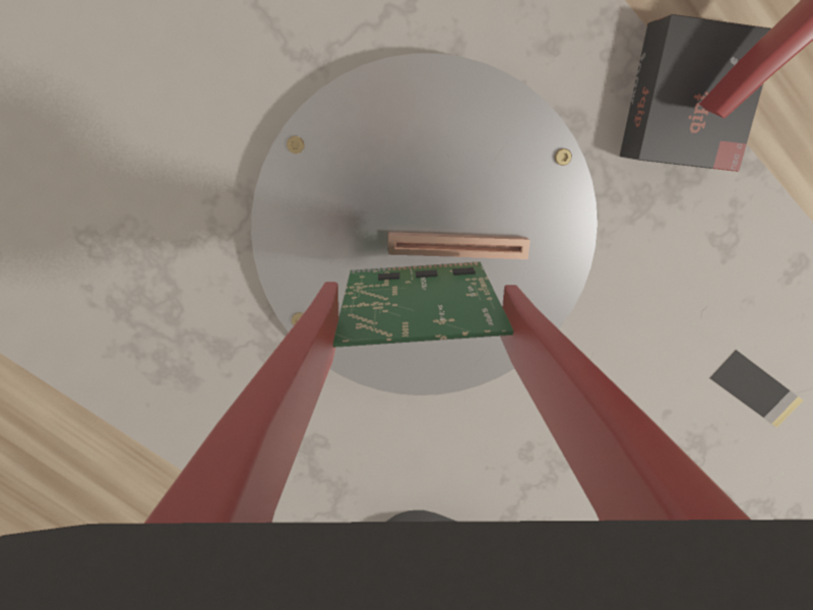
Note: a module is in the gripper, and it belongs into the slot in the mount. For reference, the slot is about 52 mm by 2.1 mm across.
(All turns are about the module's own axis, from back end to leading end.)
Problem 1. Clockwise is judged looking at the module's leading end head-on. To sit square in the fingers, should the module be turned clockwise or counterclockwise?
Counterclockwise
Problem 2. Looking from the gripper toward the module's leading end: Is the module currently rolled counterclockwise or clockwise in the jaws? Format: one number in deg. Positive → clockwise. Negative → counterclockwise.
-5
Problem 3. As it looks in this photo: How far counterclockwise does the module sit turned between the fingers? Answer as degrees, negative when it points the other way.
5
